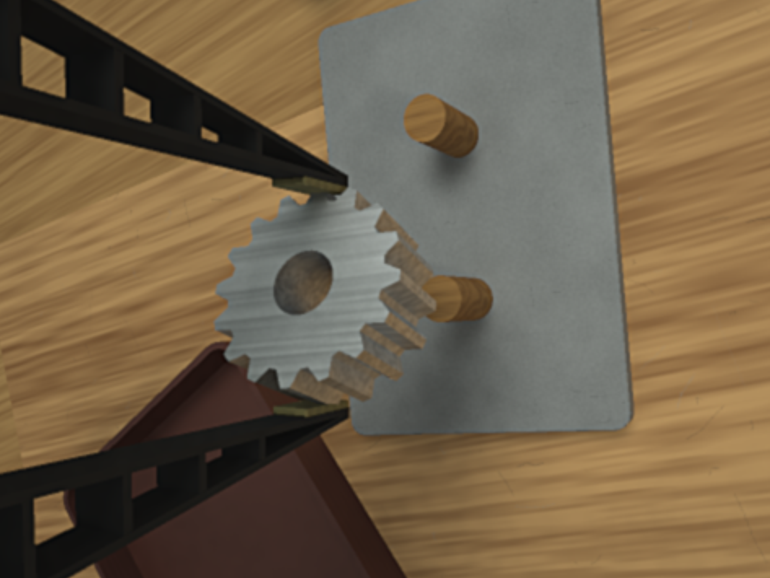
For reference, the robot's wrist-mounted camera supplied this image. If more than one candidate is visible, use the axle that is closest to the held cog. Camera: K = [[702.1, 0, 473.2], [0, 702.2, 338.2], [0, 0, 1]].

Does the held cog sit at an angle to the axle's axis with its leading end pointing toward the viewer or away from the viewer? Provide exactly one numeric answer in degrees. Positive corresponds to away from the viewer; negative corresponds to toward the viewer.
1.3

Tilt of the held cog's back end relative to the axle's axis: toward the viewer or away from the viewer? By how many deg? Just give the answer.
Toward, 1.3°

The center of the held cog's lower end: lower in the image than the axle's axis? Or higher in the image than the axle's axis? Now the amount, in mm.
Lower, 3 mm

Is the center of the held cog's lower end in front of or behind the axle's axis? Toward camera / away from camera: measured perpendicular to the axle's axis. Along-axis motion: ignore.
Behind

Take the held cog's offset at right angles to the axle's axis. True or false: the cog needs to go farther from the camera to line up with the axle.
False

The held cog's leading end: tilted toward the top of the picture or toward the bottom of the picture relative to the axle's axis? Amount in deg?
Down, 21.0°

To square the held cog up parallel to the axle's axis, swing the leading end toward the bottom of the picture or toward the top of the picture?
Up

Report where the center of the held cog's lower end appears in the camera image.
[346, 311]

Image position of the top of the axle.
[439, 298]

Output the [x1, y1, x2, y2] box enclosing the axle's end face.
[419, 275, 461, 322]

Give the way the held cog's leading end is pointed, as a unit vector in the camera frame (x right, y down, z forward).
[0.36, 0.31, 0.88]

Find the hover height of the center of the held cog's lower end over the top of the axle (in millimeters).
46 mm

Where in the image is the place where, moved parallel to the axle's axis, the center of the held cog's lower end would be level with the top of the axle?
[435, 309]

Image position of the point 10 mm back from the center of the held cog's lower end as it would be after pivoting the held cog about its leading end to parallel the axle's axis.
[320, 312]
